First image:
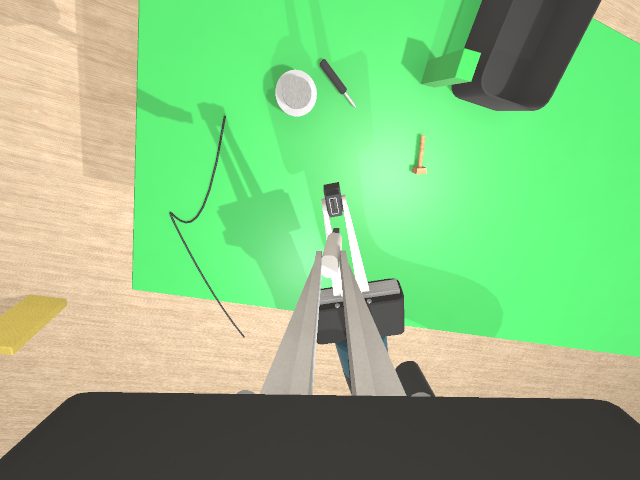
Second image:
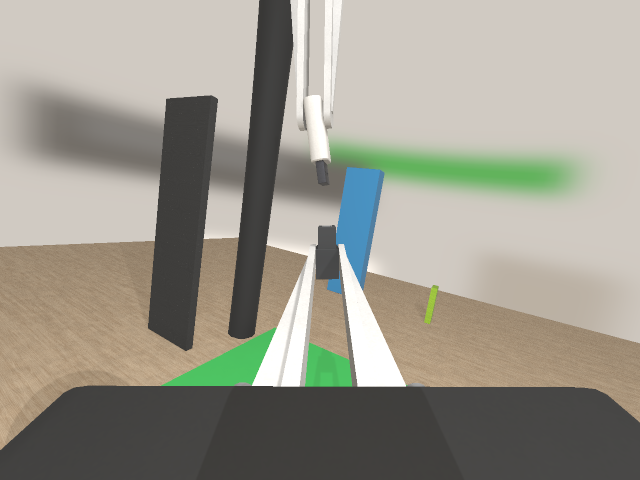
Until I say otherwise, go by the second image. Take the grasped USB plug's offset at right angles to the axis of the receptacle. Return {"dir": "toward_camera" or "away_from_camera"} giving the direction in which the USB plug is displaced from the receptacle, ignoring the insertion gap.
{"dir": "toward_camera"}

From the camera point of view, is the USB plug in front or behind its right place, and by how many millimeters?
In front, 14 mm

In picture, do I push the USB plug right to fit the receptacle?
Yes

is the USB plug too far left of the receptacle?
yes

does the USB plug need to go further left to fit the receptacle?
no

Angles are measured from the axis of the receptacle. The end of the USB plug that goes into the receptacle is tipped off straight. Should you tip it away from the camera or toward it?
away

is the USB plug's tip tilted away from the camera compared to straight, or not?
no

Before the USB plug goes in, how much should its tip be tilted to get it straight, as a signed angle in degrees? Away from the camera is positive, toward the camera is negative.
+2°

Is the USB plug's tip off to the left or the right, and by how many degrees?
The right, 7°

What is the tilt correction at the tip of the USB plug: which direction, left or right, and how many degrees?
Left, 7°
